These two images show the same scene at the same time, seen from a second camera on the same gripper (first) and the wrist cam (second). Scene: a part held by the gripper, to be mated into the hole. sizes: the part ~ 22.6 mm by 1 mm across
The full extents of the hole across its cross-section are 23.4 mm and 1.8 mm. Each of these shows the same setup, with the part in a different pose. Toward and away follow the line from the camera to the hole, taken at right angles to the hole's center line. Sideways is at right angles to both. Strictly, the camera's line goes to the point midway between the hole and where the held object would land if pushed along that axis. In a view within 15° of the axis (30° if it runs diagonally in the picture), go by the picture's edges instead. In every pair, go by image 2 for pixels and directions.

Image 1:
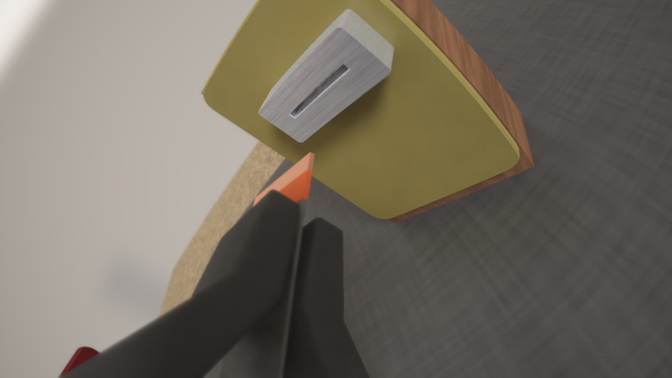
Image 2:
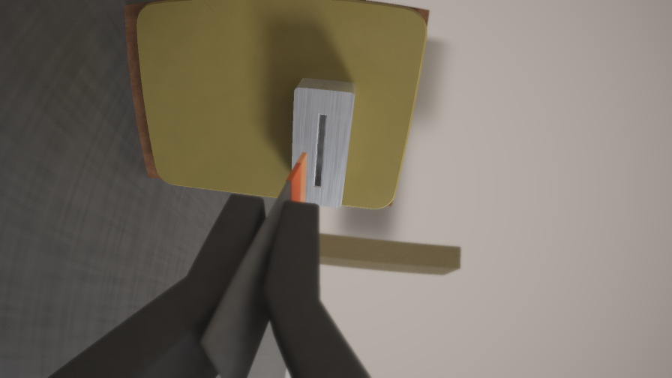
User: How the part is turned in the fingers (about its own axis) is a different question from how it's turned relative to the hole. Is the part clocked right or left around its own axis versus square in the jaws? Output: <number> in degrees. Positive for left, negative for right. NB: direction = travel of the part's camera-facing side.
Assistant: +0.2
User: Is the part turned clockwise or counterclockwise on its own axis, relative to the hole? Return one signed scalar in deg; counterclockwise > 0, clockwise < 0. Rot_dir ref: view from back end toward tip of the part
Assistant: 0.0
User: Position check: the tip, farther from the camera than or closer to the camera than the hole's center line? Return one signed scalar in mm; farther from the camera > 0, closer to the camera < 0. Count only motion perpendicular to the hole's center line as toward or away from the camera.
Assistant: -2
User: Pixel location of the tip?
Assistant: [303, 197]
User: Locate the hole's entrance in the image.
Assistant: [319, 152]

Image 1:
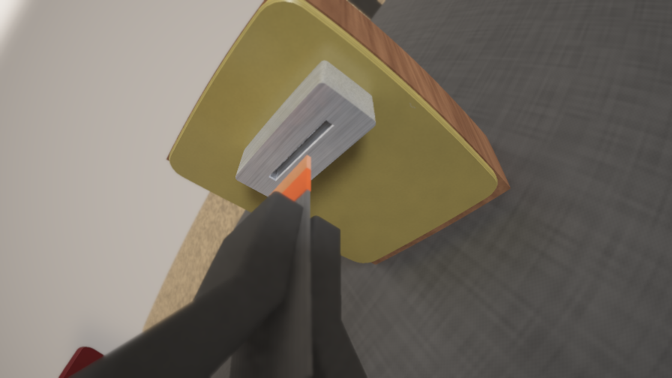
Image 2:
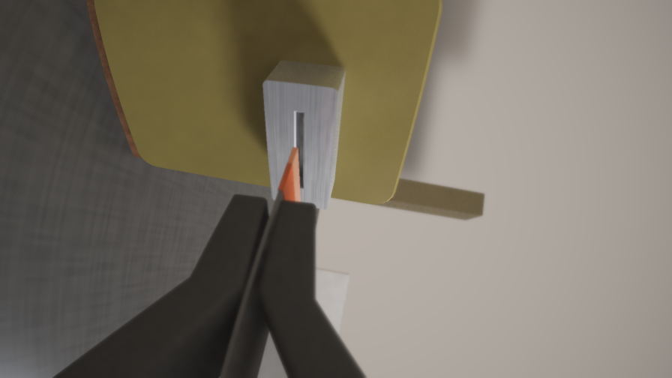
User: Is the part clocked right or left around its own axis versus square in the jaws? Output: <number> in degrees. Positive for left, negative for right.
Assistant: +0.6
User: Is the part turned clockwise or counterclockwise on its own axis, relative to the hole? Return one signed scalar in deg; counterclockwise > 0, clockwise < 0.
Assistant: 0.0
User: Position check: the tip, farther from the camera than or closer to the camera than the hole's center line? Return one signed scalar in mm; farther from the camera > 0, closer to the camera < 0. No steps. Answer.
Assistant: -3
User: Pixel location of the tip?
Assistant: [297, 185]
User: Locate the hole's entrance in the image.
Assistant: [299, 153]

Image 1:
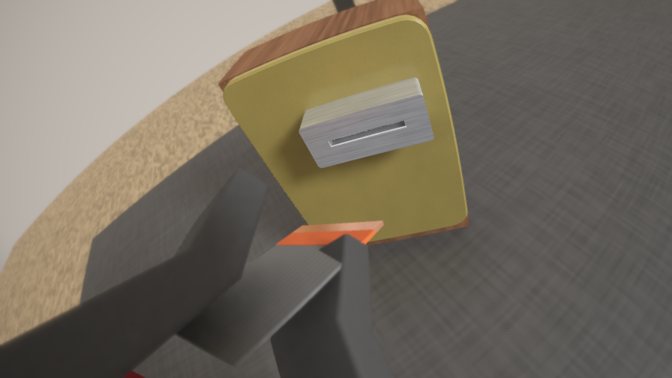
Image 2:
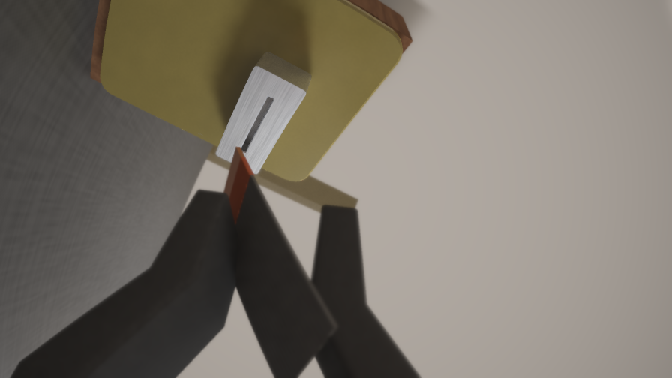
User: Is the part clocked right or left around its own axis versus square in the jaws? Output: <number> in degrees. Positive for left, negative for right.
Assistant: -20.8
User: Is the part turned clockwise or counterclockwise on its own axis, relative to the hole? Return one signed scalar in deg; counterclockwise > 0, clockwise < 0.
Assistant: +4.7
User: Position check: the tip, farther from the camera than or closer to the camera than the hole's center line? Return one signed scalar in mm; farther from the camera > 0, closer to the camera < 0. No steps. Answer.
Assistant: -6
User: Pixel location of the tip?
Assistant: [225, 191]
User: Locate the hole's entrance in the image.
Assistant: [255, 126]

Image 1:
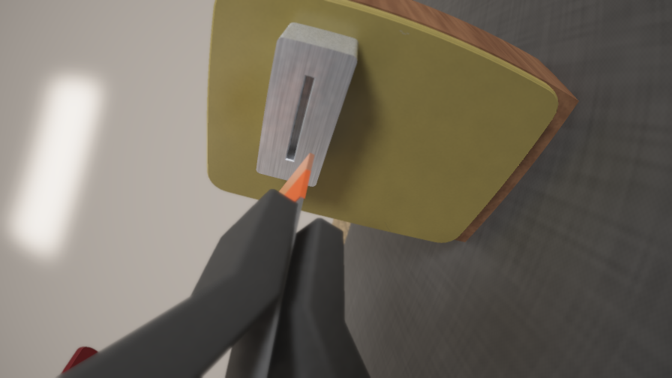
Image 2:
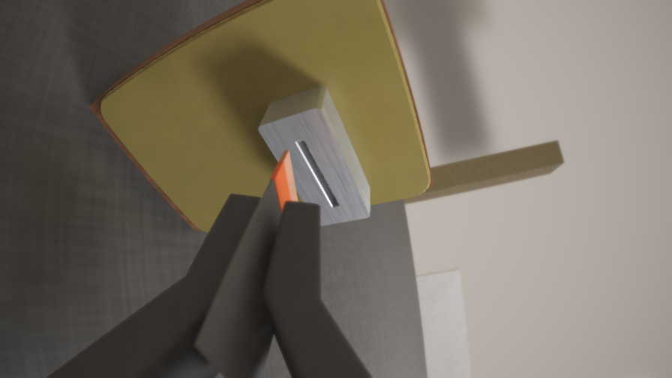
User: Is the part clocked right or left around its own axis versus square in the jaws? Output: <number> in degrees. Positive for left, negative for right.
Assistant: +9.2
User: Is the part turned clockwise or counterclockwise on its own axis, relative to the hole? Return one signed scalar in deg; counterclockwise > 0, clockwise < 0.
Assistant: -16.0
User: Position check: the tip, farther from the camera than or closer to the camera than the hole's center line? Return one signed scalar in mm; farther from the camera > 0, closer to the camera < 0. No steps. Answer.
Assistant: -5
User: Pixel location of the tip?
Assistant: [294, 195]
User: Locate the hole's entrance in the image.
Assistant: [319, 176]
